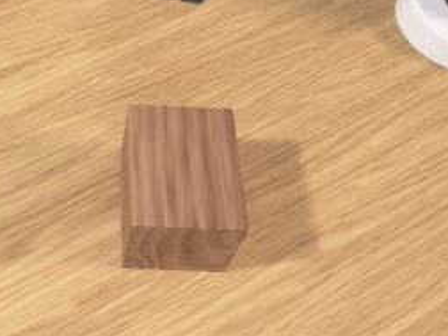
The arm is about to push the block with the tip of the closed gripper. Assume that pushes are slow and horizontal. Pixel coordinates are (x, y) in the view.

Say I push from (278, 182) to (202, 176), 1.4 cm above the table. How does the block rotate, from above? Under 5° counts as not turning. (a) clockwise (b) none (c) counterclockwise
c
